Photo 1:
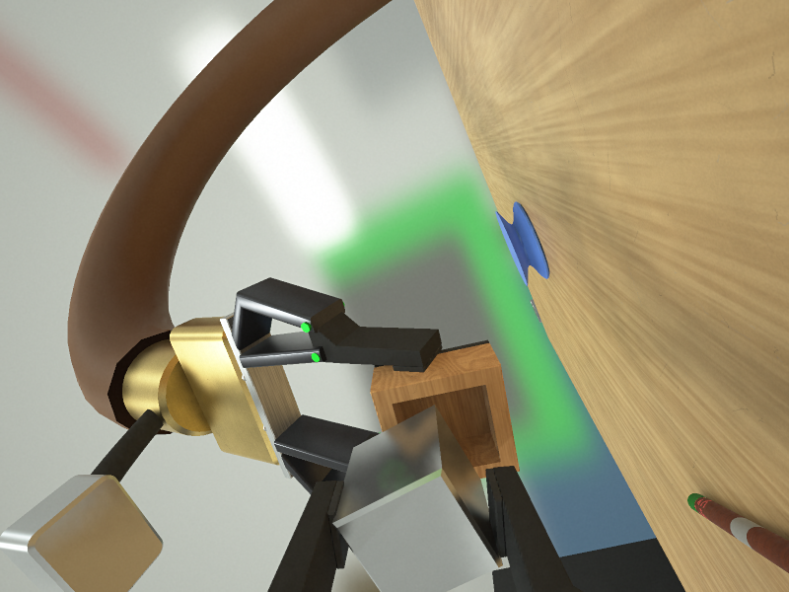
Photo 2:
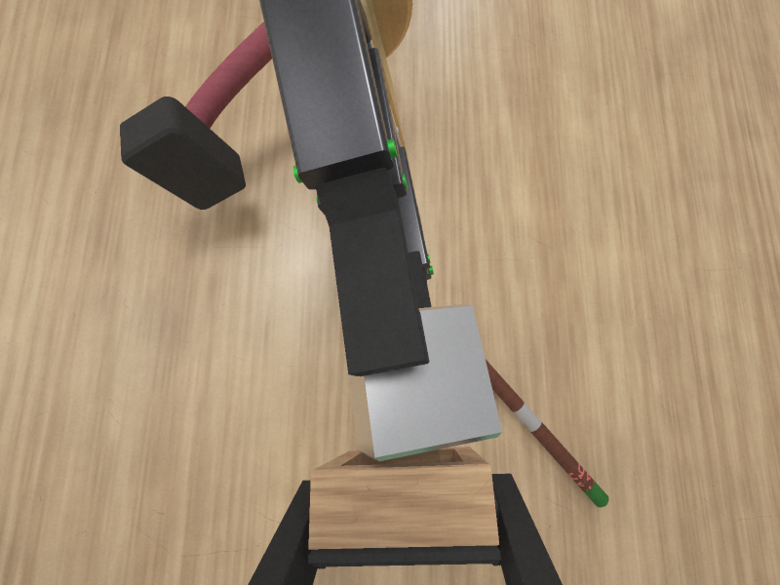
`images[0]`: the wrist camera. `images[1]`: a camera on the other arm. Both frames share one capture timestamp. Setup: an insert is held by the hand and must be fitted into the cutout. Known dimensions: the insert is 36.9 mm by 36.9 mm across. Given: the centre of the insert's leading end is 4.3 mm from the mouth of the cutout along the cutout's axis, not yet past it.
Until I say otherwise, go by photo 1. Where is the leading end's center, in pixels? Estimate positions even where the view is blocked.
[417, 461]
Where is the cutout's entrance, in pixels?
[447, 433]
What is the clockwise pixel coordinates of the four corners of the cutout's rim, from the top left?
[391, 403], [485, 384], [500, 461], [413, 478]
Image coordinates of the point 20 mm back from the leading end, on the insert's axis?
[417, 498]
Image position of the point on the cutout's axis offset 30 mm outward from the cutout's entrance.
[458, 494]
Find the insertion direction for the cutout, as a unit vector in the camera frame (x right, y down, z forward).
[0.00, -0.30, 0.95]
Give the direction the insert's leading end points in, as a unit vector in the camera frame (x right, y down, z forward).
[0.03, -0.18, 0.98]
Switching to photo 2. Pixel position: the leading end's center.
[423, 446]
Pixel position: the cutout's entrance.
[404, 456]
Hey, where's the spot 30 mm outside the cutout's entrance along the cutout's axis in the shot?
[401, 369]
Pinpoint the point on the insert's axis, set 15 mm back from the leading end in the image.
[415, 397]
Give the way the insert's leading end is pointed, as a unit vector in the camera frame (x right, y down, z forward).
[0.16, 0.94, -0.31]
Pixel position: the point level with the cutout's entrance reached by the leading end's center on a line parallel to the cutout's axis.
[424, 461]
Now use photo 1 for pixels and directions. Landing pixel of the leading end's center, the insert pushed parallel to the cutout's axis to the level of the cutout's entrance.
[416, 454]
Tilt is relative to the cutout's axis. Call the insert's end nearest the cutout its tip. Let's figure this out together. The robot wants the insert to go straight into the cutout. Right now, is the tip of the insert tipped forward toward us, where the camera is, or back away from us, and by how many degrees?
Back away from us, 7 degrees.
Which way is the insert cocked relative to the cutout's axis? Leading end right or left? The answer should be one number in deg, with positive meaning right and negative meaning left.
1
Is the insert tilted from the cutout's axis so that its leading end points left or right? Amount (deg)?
1 degree right
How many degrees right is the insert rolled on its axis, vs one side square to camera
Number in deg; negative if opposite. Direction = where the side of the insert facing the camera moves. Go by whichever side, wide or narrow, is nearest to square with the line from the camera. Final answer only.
-30
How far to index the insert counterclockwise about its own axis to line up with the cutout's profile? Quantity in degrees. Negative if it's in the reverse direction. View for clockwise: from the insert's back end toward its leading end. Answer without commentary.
-17
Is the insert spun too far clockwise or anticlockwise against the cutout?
anticlockwise
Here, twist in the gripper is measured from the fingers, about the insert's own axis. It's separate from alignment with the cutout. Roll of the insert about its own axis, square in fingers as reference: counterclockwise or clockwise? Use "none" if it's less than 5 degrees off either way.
Counterclockwise
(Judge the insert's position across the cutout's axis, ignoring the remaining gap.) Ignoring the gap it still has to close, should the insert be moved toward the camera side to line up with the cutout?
Yes
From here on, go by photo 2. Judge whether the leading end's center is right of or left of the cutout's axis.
Right
